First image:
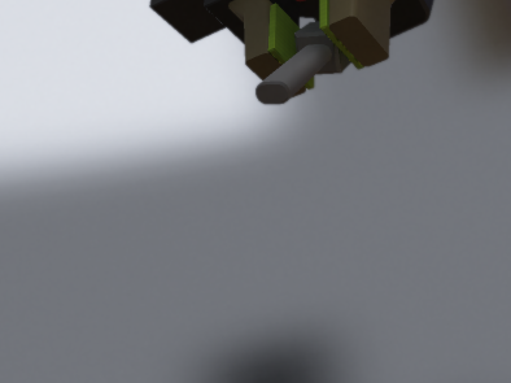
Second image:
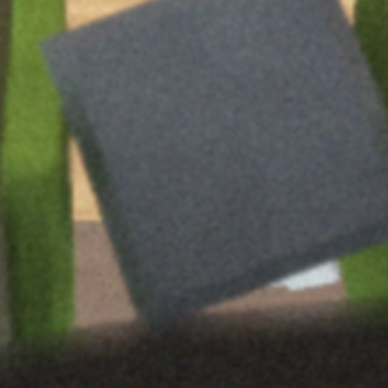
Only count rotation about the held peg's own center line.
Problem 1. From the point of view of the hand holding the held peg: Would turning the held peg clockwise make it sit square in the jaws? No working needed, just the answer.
Yes
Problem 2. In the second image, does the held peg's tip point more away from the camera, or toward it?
Away
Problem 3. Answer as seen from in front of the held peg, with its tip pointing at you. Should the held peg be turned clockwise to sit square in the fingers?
No
